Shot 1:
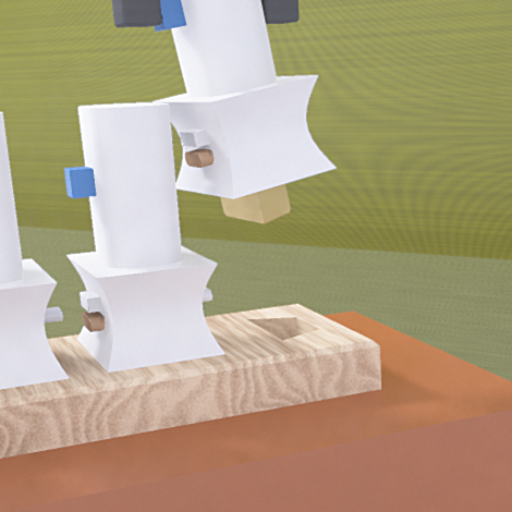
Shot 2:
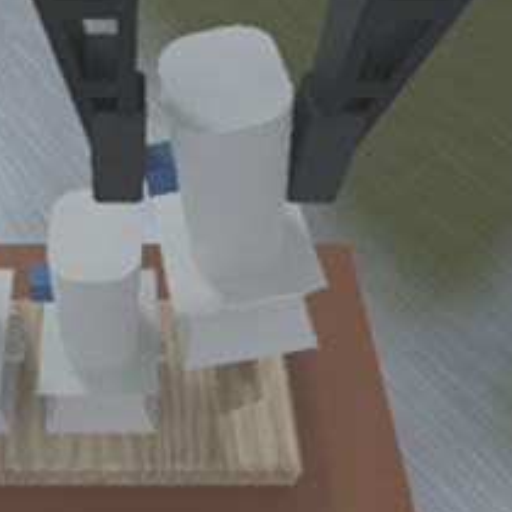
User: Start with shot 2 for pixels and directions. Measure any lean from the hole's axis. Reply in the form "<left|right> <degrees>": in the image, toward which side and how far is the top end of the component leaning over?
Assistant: left 8.9
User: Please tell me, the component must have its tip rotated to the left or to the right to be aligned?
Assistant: To the left.
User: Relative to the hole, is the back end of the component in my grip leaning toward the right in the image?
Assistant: No
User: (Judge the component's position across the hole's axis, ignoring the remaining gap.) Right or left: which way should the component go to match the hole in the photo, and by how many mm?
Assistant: Right, 4.2 mm
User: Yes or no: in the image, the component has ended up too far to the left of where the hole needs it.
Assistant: Yes
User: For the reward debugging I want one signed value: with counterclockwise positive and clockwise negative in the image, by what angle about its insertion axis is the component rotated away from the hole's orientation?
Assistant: 6.4°
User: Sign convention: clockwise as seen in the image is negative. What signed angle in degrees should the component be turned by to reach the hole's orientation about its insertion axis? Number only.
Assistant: -6.4
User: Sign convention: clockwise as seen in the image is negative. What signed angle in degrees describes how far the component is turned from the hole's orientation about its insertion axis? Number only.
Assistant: 6.4
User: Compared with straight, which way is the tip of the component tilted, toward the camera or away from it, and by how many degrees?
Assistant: Away from the camera, 3.6°
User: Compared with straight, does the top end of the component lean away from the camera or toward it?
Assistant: toward
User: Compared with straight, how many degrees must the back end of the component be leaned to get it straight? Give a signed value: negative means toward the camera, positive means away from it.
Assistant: +3.6°
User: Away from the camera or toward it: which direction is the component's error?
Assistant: Toward the camera.
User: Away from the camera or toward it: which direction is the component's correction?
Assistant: Away from the camera.
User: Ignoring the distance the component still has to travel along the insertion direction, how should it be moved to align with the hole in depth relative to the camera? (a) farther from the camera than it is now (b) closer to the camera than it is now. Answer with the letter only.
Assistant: a
